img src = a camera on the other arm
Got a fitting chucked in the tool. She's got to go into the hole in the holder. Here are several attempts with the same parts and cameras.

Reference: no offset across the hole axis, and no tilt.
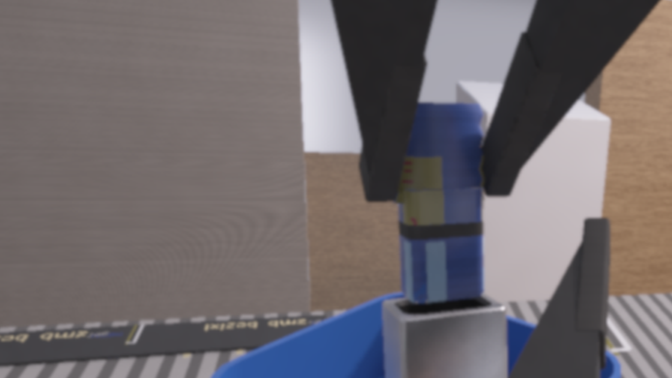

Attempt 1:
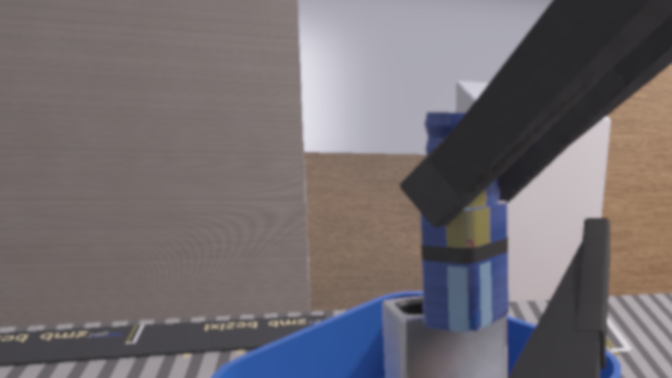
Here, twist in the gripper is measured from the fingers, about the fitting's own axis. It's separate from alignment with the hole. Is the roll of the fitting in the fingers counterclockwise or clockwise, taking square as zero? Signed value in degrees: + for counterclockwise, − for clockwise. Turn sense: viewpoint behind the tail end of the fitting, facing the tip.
-6

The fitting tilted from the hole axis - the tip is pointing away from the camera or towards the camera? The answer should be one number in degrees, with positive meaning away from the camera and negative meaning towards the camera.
0
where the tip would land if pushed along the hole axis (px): [468, 320]

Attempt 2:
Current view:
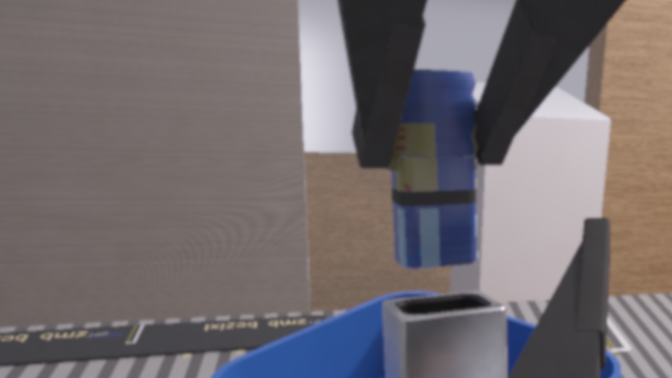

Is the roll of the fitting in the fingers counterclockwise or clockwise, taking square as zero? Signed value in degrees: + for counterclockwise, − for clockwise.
-1

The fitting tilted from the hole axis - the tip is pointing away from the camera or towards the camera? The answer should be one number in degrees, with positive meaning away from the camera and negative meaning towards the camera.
0
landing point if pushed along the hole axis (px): [437, 301]

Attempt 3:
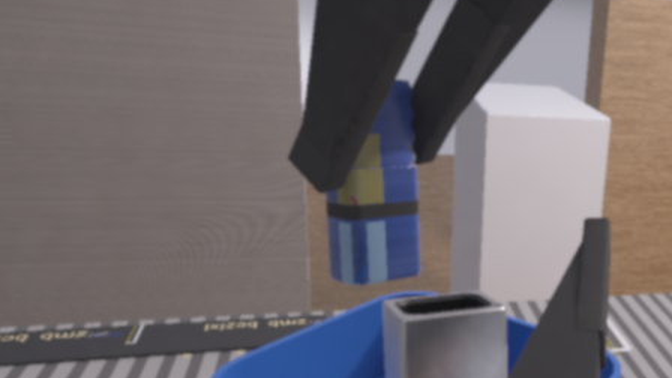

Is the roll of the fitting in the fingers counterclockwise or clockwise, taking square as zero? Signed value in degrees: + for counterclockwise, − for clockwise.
-13

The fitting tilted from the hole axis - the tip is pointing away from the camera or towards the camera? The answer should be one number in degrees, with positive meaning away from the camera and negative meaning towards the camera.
0
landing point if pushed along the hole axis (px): [377, 307]

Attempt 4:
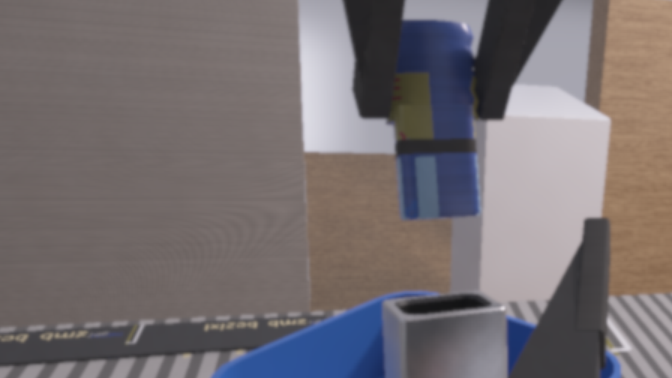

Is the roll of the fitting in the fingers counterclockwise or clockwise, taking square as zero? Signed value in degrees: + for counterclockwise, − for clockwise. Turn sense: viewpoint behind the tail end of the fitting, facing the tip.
-9

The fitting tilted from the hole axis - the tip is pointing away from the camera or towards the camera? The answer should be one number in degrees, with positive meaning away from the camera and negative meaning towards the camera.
-9
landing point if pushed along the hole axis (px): [443, 303]

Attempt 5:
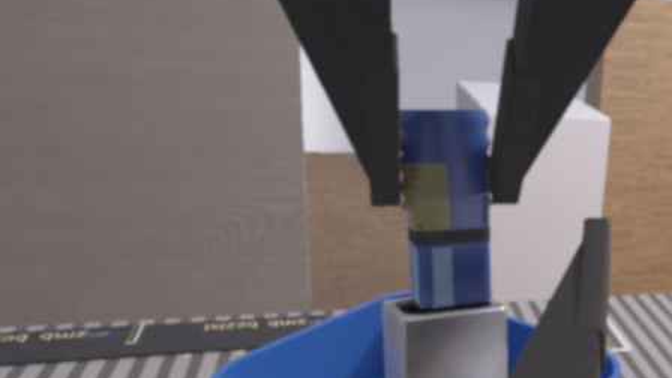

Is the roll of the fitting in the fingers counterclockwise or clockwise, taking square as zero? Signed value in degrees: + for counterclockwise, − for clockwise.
7
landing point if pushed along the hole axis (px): [452, 302]

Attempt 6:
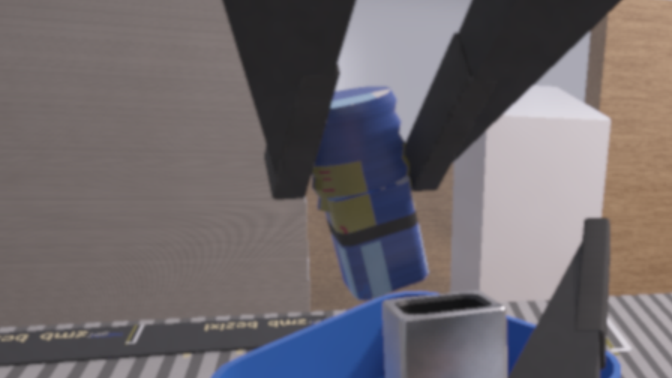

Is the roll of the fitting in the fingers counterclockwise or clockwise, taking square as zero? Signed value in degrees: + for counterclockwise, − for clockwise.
2

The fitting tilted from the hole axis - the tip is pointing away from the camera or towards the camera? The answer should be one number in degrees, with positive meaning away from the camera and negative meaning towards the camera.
19
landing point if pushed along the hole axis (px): [387, 302]

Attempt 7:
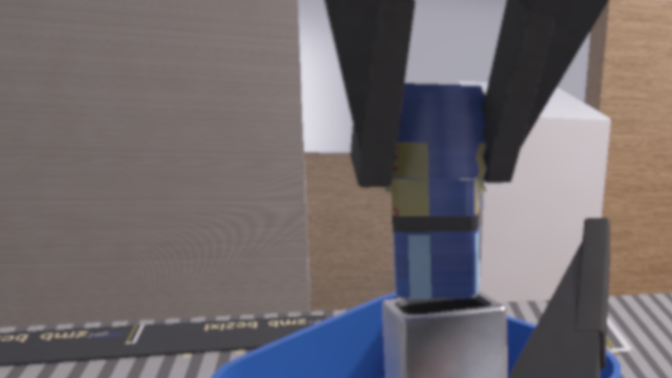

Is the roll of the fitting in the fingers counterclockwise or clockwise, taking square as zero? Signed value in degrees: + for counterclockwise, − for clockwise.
-20

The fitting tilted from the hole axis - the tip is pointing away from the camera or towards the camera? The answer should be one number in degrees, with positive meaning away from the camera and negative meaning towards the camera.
2
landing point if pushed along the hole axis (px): [439, 317]
